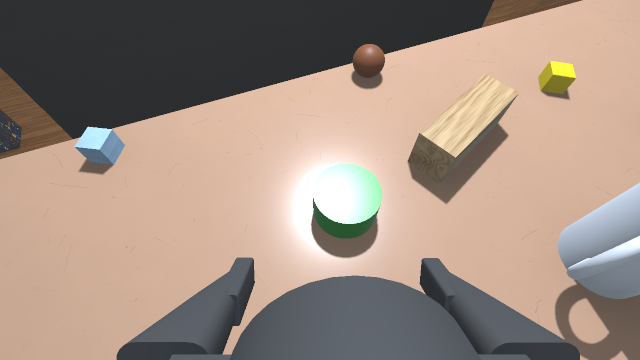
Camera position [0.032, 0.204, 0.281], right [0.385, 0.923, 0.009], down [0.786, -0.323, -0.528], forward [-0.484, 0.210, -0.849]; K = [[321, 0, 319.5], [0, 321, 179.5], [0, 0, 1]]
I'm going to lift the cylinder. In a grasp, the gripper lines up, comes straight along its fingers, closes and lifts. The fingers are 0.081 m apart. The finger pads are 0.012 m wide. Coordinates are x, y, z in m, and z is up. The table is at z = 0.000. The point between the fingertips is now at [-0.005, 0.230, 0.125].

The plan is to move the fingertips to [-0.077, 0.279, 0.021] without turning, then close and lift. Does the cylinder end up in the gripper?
Yes

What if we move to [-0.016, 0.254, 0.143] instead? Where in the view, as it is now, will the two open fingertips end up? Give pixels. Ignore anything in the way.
[290, 218] and [461, 219]

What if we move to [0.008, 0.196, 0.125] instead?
[190, 326] and [371, 326]
